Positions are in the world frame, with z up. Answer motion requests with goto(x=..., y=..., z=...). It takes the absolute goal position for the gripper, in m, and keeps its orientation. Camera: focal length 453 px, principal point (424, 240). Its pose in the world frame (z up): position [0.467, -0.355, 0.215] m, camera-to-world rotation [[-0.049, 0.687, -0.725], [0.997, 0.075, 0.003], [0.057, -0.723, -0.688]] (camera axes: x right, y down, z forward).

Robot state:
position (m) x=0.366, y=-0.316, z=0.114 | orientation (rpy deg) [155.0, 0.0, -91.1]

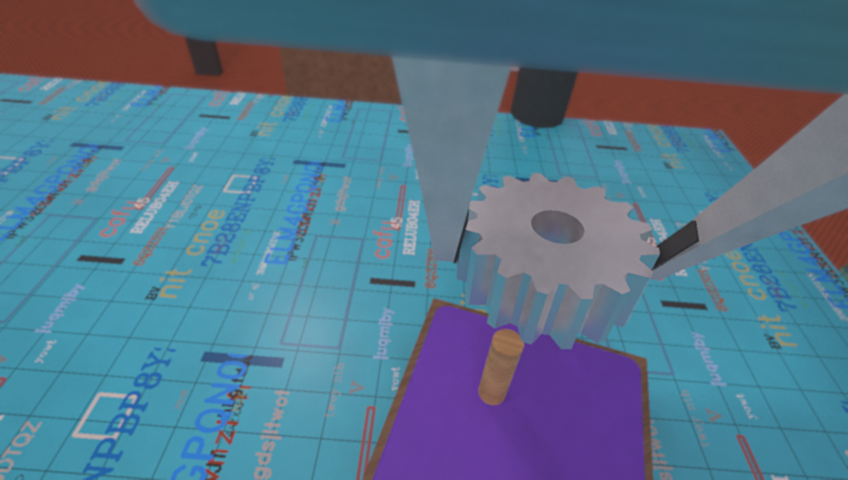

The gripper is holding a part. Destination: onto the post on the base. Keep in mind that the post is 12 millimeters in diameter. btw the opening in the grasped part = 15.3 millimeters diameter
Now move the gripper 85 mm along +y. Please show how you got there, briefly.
Now at x=0.366, y=-0.316, z=0.114
Move by x=0.000, y=0.085, z=0.000
x: 0.366 + 0.000 = 0.366
y: -0.316 + 0.085 = -0.231
z: 0.114 + 0.000 = 0.114
=> goto(x=0.366, y=-0.231, z=0.114)
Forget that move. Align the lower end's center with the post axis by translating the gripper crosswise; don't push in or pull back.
goto(x=0.365, y=-0.320, z=0.114)
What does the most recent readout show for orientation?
[155.0, 0.0, -91.1]
